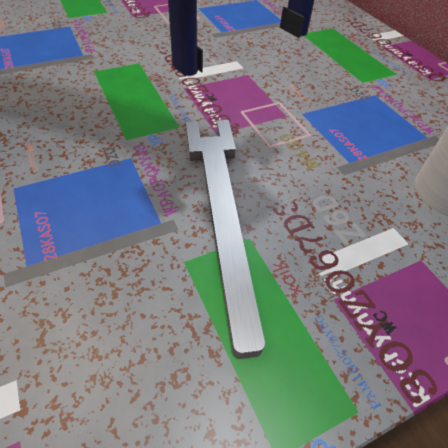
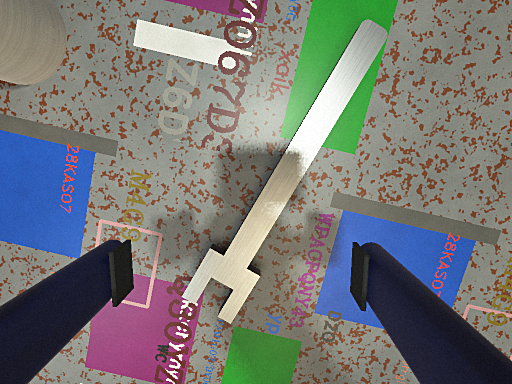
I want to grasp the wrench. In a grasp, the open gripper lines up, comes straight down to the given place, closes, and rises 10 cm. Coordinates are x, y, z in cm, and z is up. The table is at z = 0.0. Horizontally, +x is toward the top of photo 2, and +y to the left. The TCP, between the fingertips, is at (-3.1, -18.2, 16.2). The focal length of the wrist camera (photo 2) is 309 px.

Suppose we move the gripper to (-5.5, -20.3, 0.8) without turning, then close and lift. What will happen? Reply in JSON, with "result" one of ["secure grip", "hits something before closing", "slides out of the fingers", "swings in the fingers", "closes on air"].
{"result": "swings in the fingers"}

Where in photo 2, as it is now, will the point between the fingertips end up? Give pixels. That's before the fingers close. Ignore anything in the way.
(276, 225)

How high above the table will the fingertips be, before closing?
0.8 cm

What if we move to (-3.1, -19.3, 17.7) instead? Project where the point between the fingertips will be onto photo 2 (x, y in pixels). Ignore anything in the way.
(265, 281)

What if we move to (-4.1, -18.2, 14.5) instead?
(243, 270)

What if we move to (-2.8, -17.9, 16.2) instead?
(233, 259)

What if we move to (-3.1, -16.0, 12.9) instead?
(205, 241)
